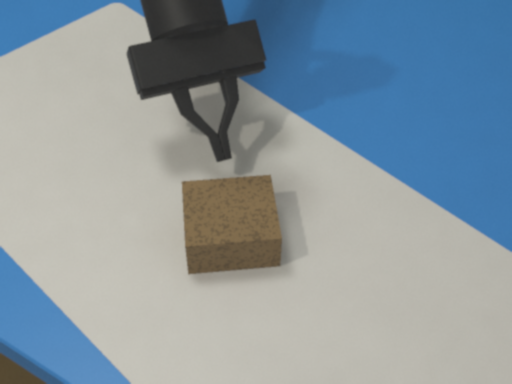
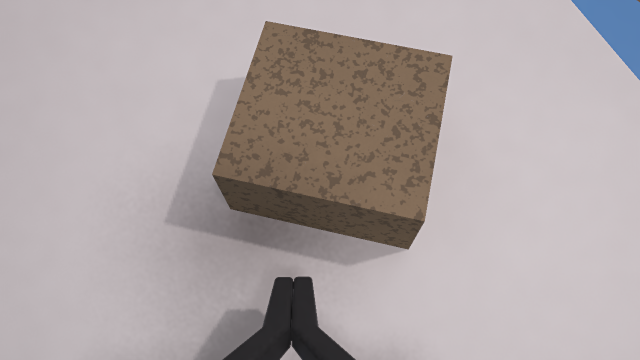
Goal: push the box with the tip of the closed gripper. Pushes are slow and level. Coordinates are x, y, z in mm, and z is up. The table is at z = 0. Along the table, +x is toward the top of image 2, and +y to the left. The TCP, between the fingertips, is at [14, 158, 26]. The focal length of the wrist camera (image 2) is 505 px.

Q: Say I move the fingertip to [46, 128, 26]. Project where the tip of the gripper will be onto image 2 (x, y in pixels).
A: [382, 194]

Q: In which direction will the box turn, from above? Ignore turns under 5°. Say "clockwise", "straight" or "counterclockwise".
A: counterclockwise

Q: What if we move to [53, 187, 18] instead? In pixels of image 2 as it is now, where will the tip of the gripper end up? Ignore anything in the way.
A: [219, 183]

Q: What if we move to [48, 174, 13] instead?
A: [254, 203]

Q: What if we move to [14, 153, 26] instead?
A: [308, 286]

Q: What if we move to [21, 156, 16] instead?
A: [301, 272]

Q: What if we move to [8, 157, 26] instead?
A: [295, 305]

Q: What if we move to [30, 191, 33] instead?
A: [191, 232]
